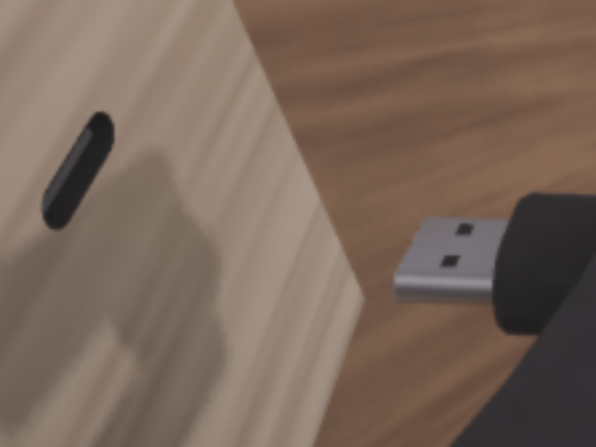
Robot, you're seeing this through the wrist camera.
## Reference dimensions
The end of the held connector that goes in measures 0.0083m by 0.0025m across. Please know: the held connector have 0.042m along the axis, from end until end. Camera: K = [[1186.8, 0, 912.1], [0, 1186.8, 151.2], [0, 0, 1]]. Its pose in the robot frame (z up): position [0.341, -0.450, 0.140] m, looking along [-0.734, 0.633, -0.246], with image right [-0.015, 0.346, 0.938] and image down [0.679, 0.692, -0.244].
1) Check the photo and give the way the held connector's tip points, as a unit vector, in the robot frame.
[0.04, -0.42, -0.91]
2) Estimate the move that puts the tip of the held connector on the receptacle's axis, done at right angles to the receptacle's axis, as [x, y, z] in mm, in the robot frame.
[0.8, -7.4, 3.5]
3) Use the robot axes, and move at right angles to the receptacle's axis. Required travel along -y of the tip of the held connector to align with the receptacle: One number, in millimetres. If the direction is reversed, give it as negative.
7.4
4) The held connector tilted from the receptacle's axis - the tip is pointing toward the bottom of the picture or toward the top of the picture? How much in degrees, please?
0°
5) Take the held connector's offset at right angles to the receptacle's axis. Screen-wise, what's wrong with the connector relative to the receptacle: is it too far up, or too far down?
It's too far down on the screen.
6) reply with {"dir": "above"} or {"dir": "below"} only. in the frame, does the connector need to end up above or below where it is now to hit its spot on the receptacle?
{"dir": "above"}
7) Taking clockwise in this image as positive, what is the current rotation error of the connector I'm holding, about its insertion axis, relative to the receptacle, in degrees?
+15°
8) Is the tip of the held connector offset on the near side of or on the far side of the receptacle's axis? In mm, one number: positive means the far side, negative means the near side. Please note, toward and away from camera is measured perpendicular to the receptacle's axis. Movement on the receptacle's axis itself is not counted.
6.5
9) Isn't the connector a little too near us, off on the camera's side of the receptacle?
No
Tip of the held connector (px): (411, 258)
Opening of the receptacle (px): (79, 169)
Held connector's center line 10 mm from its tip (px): (557, 263)
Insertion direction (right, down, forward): [-1.00, -0.04, -0.07]
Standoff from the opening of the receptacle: 18.6 mm
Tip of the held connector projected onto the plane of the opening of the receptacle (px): (132, 248)
